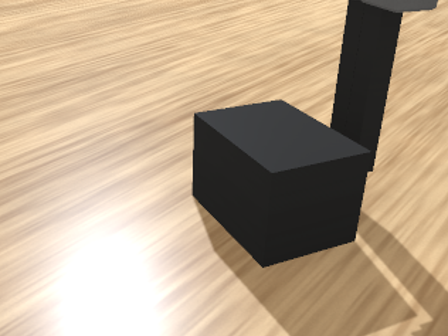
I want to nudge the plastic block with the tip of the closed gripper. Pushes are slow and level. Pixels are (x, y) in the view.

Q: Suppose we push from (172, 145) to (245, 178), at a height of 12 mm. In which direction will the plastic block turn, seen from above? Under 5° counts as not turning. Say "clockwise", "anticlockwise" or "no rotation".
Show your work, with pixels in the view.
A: In the view, it goes mostly right.
The center of mass is at (272, 175). Projected to the push's height, it's at (271, 191).
The push's line passes through the center of mass.
Pushing right, through the center of mass, slides it with almost no turn.
Answer: no rotation
